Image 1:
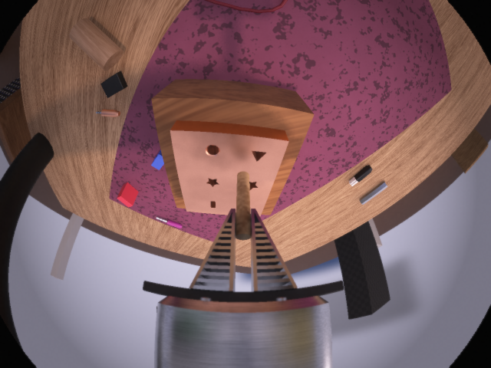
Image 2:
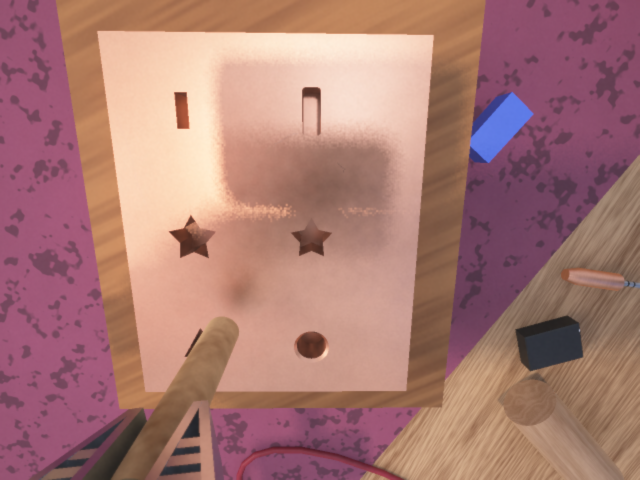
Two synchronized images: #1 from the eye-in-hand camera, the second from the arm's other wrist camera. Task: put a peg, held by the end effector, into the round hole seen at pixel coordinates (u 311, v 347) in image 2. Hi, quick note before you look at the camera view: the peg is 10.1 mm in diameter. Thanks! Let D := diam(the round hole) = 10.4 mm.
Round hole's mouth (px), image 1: x=212, y=150
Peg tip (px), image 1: x=243, y=175
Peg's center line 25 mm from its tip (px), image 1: x=243, y=199
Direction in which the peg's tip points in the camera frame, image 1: [0.00, -0.75, 0.66]
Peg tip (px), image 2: x=222, y=331
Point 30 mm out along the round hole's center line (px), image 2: x=310, y=406
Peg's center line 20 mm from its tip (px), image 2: x=202, y=370
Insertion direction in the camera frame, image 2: [-0.01, -0.25, 0.97]
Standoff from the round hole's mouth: 0.0129 m
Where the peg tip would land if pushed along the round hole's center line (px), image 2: x=232, y=313
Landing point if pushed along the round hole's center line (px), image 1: x=243, y=165
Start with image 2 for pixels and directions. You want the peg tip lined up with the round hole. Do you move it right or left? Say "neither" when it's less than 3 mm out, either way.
Right
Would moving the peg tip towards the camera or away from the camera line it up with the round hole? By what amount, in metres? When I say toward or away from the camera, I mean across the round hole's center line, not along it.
Away, 0.0064 m
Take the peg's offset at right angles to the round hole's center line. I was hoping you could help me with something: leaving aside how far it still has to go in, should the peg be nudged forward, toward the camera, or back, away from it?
back
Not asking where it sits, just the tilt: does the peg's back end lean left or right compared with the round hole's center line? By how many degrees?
0 degrees
